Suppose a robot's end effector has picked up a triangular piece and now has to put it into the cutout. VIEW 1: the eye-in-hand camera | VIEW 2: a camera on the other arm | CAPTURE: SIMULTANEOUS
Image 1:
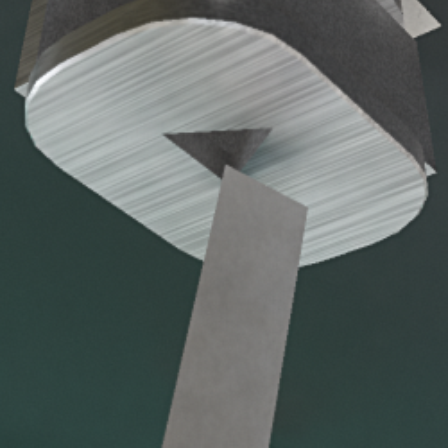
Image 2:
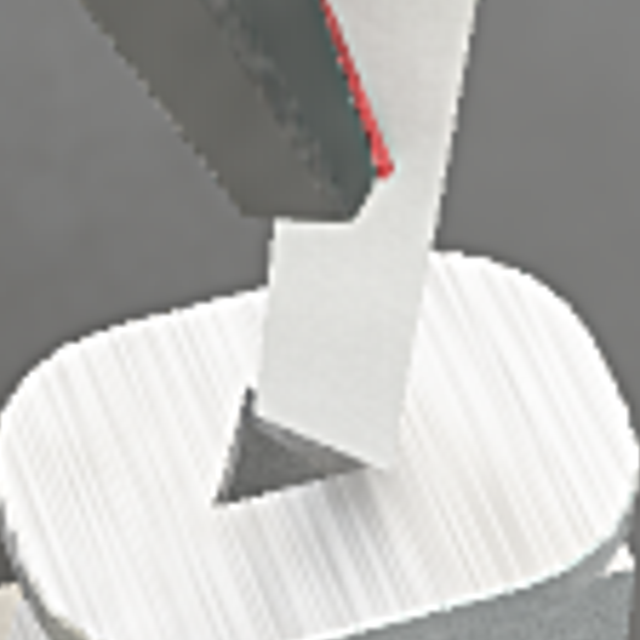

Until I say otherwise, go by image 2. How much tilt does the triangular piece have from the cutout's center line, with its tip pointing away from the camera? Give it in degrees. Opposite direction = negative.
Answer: +13
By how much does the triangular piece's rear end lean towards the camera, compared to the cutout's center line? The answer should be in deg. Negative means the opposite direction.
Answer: +13
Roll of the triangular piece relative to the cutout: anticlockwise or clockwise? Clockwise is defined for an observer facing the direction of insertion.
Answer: Clockwise
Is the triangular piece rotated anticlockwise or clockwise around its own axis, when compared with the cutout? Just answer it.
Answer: Clockwise
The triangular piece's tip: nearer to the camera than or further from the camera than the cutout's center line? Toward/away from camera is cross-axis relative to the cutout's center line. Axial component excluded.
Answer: Further
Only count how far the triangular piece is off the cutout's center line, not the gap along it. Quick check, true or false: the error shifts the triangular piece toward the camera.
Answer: False
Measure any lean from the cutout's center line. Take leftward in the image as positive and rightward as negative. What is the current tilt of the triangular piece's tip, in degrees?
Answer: 3°
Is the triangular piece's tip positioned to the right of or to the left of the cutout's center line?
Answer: Right
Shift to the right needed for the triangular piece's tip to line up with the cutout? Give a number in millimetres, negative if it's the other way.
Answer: -4.9
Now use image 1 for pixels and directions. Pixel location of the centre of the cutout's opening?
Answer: (221, 149)
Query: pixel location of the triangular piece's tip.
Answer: (250, 193)
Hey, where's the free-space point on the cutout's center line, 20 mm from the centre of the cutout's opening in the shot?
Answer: (217, 319)
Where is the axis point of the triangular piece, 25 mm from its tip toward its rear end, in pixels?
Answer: (203, 424)
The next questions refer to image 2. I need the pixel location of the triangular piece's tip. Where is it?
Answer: (340, 408)
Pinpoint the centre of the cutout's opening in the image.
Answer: (276, 453)
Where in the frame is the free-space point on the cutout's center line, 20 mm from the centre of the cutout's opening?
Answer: (276, 275)
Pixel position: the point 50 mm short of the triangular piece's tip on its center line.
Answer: (394, 45)
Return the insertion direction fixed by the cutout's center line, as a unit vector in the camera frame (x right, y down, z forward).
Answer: [0.05, 0.50, 0.87]
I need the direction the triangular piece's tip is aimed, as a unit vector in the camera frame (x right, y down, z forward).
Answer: [0.00, 0.30, 0.95]
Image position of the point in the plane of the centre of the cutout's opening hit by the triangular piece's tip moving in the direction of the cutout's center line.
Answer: (339, 434)
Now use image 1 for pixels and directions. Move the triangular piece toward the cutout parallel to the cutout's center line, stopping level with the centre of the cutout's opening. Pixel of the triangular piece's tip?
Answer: (250, 170)
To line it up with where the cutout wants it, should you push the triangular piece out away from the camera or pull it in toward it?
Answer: Pull in
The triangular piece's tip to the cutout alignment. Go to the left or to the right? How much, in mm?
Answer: Left, 3.3 mm
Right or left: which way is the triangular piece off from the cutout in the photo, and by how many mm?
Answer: Right, 3.3 mm
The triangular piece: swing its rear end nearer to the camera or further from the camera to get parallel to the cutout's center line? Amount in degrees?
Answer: Nearer, 7°
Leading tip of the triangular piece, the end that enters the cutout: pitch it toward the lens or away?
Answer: Away
